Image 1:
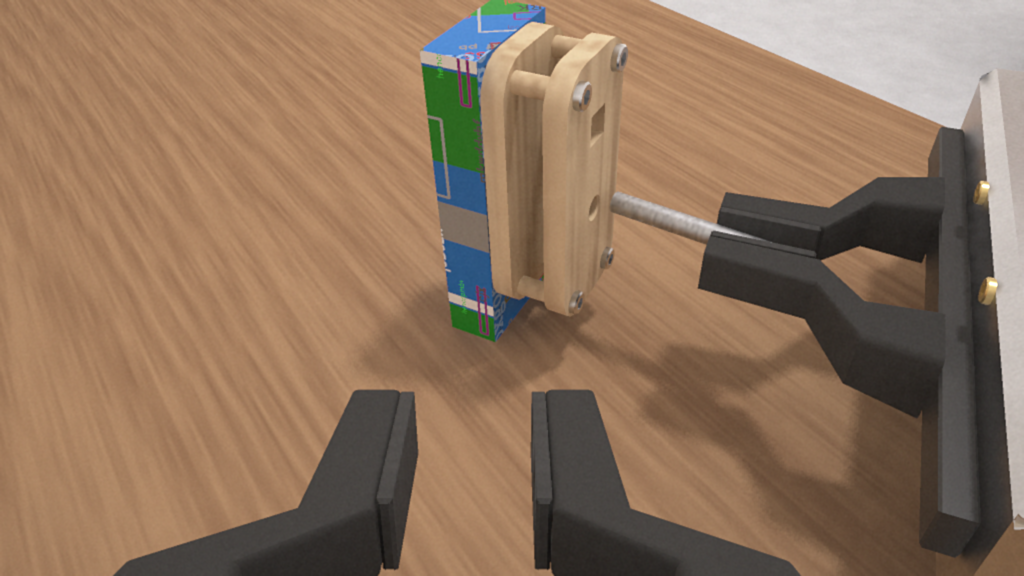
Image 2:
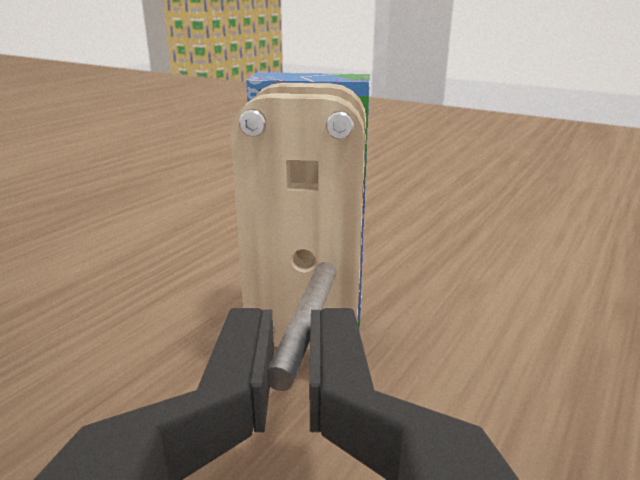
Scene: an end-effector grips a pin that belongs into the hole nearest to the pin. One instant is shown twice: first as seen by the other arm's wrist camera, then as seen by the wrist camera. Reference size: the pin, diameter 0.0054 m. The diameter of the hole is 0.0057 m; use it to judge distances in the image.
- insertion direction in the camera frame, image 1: [-0.88, -0.29, 0.38]

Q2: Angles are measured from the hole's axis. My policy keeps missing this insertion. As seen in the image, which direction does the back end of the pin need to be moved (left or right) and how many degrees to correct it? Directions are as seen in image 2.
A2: Right, 7 degrees

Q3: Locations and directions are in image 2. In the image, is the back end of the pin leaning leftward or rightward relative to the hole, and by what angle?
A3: Leftward, 7°
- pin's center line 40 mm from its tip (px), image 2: [281, 373]
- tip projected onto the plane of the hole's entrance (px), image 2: [327, 265]
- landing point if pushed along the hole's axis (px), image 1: [603, 198]
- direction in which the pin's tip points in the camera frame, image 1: [-0.82, -0.35, 0.46]
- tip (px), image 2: [325, 271]
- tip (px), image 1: [614, 201]
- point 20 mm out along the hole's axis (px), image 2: [292, 302]
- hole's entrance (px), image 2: [303, 260]
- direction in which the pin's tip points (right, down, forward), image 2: [0.22, -0.41, 0.89]
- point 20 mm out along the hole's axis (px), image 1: [672, 229]
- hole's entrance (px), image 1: [594, 207]
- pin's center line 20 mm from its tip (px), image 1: [689, 226]

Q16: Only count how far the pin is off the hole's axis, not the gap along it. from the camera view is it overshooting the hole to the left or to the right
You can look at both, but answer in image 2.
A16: to the right

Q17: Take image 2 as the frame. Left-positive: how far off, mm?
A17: -6 mm

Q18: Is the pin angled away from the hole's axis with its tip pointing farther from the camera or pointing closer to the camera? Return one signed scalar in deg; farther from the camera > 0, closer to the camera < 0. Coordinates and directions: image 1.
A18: 6

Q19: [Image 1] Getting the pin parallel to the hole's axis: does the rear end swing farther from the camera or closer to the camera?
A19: farther
